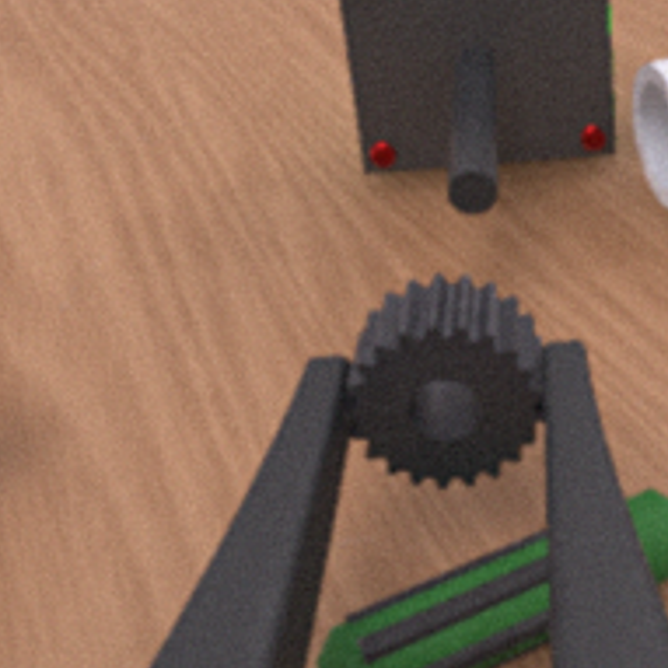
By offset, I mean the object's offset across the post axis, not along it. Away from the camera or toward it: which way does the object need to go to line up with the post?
toward
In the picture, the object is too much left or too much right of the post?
Too much left
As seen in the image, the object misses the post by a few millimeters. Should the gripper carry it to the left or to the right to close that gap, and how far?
To the right, 2.8 mm
